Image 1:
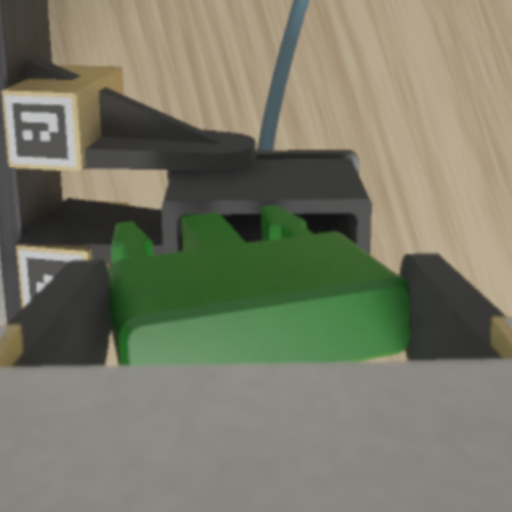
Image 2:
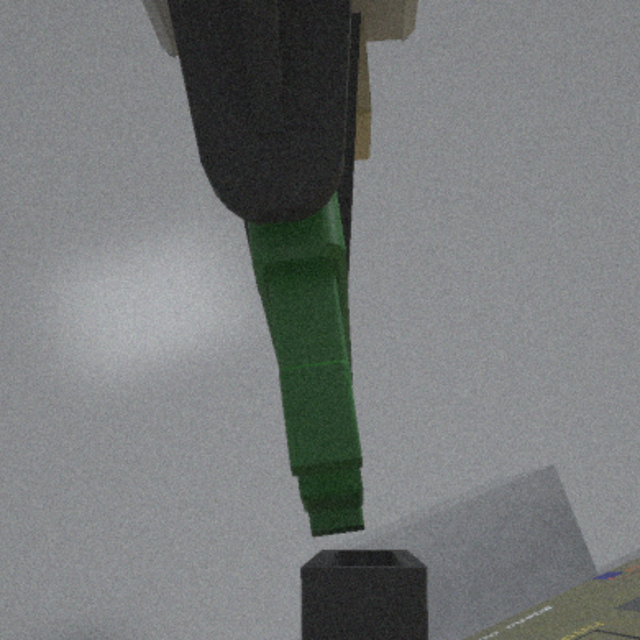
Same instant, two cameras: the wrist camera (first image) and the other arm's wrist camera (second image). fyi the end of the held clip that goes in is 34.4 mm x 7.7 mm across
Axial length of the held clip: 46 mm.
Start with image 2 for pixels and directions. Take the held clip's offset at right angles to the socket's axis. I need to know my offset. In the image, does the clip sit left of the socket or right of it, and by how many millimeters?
Left of it, 4.1 mm
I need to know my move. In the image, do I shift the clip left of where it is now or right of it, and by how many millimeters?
Right of it, 4.1 mm
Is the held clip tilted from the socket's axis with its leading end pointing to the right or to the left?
Right
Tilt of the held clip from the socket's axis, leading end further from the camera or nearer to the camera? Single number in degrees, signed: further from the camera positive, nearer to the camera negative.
-16
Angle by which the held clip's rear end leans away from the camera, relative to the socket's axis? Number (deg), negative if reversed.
16
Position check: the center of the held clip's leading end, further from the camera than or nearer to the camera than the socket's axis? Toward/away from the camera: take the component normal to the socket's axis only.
Nearer
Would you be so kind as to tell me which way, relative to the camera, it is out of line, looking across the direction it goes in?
Toward the camera
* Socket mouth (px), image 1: (266, 234)
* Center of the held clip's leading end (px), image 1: (200, 233)
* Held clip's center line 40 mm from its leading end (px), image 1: (263, 320)
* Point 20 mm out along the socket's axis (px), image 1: (270, 285)
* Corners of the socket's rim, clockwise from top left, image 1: (175, 214), (357, 212), (356, 254), (177, 256)
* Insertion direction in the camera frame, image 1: [0.00, -0.23, 0.97]
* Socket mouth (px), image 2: (364, 556)
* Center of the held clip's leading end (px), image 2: (333, 503)
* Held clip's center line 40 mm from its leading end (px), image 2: (297, 235)
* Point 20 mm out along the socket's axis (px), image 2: (363, 417)
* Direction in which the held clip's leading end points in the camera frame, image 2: [0.14, 0.95, -0.30]
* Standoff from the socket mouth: 7.4 mm
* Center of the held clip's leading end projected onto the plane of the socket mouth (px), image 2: (333, 563)
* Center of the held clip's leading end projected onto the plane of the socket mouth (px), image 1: (202, 217)
